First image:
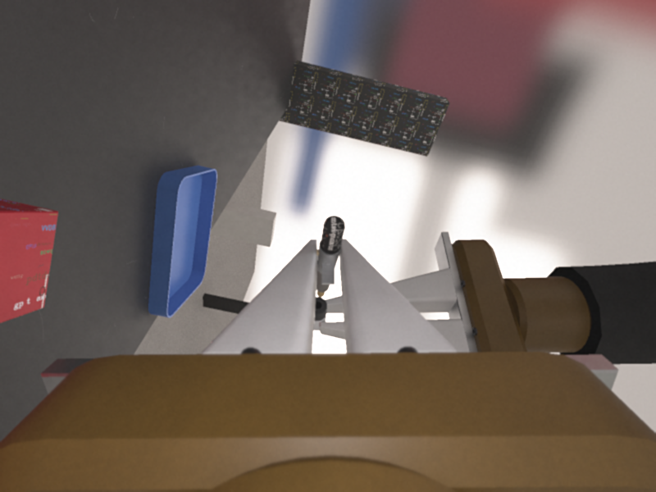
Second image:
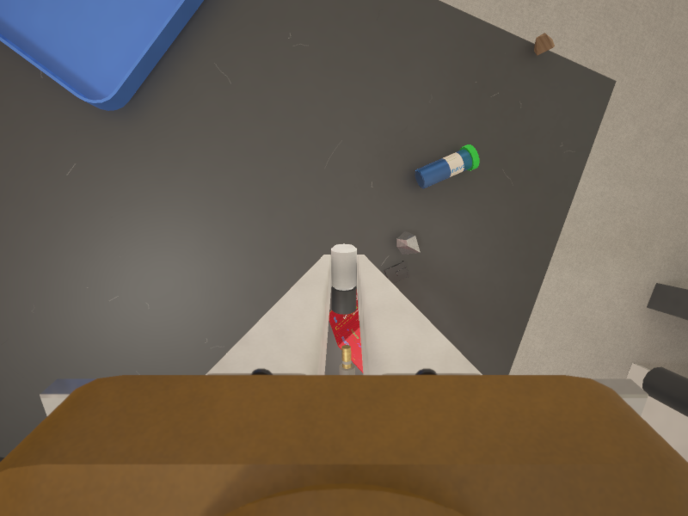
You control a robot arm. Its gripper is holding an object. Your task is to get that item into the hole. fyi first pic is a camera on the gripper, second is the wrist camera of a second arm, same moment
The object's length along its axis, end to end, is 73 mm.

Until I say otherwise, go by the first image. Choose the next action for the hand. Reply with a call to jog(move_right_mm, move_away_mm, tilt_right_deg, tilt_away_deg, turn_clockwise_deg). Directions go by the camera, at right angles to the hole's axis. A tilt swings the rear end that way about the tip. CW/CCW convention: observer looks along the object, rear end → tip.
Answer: jog(-1.6, 1.1, -4, 2, 0)
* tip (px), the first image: (320, 293)
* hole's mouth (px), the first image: (317, 305)
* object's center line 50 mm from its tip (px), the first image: (329, 251)
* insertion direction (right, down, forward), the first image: [-0.04, 0.55, 0.83]
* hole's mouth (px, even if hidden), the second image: (343, 309)
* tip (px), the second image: (346, 346)
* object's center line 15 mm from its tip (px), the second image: (347, 373)
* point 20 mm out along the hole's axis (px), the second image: (343, 344)
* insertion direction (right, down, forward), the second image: [0.00, -0.96, -0.28]
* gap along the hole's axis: 0.0203 m
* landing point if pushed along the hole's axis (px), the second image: (346, 310)
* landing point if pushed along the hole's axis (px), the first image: (320, 306)
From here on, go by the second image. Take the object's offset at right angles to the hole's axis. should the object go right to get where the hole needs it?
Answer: no
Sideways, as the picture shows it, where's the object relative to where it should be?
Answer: Too far right
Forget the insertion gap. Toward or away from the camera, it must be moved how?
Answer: Away from the camera
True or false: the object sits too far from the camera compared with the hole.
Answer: False
